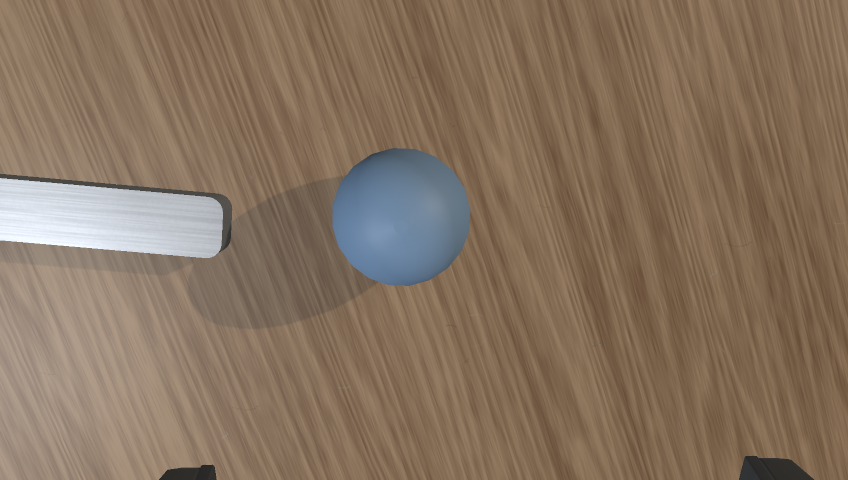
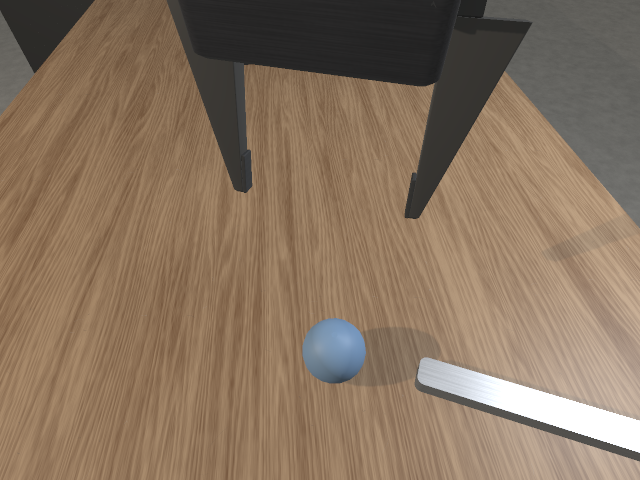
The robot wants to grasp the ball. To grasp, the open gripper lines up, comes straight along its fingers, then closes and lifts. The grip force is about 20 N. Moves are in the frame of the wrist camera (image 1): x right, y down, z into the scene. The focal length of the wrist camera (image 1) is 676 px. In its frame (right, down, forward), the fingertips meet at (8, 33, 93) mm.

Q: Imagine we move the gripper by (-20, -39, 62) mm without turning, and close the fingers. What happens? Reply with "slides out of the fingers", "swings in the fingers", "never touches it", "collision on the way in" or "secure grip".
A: never touches it

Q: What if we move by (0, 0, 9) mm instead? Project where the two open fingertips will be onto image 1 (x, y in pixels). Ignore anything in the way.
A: (237, 461) and (710, 454)
